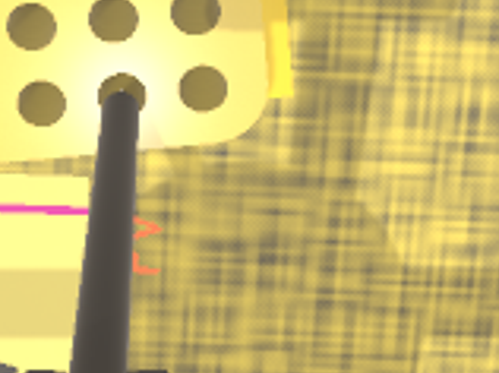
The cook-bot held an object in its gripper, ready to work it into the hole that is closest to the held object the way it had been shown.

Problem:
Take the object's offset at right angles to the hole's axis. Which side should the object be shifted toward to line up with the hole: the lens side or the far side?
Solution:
the far side
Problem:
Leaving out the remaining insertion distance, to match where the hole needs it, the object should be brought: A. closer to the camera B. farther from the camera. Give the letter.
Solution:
B
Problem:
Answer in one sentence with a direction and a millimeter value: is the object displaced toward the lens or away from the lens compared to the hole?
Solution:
It is displaced 1.9 mm toward the lens.
